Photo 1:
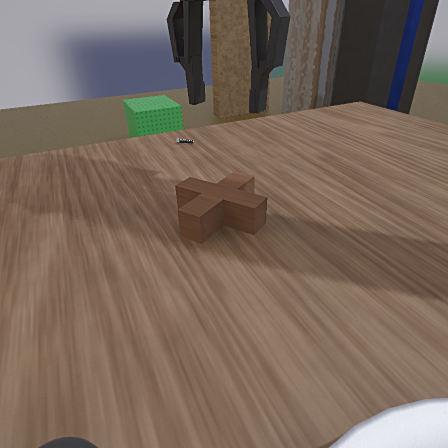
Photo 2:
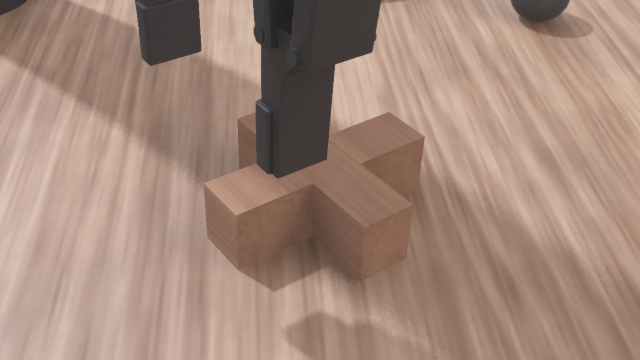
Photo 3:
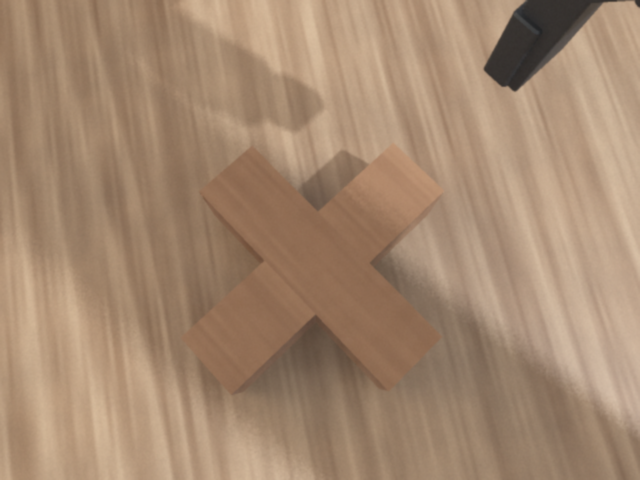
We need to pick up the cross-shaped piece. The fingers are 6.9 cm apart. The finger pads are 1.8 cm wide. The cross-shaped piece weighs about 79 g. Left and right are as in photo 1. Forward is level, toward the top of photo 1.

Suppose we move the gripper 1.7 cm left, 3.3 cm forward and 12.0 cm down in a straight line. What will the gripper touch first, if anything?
The table
